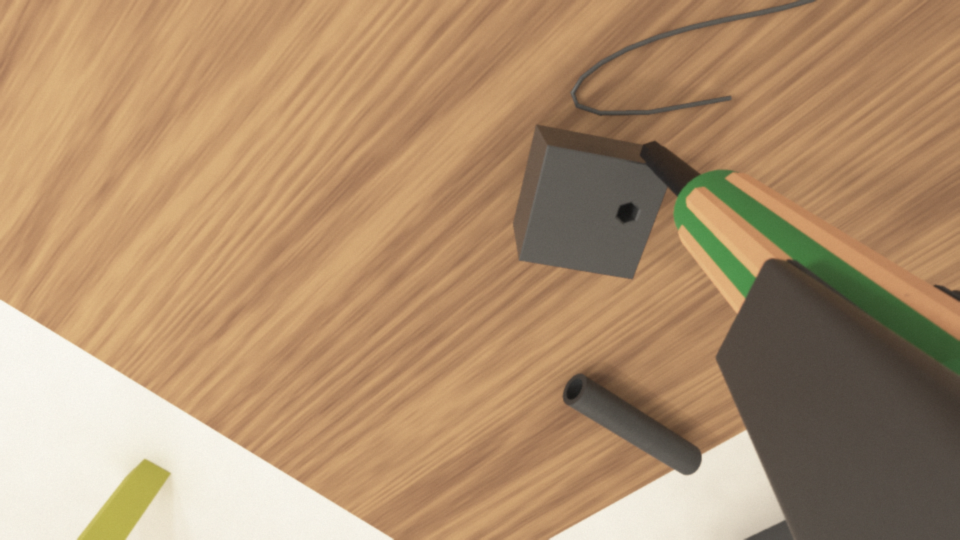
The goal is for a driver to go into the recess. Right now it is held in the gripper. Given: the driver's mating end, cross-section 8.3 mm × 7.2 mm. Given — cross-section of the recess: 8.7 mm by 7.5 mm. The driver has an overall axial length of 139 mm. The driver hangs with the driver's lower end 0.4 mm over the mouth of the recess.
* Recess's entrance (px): (628, 213)
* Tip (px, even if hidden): (650, 151)
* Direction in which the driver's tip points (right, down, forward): [0.09, -0.43, 0.90]
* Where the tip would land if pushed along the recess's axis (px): (650, 151)

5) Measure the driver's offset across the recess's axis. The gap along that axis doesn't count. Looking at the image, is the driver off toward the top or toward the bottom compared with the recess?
It's off toward the top of the image.

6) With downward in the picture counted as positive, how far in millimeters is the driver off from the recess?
-23.8 mm

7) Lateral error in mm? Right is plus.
4.6 mm

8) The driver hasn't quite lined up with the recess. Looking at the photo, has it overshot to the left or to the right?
It has overshot to the right.

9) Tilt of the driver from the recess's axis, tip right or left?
Right

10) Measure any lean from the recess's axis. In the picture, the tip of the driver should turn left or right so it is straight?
left

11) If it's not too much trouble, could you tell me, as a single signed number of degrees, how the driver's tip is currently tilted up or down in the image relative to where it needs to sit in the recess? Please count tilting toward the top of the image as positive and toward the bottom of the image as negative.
-1.6°

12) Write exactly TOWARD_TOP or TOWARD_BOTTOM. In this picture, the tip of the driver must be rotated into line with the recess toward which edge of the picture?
TOWARD_TOP
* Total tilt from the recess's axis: 5.2°
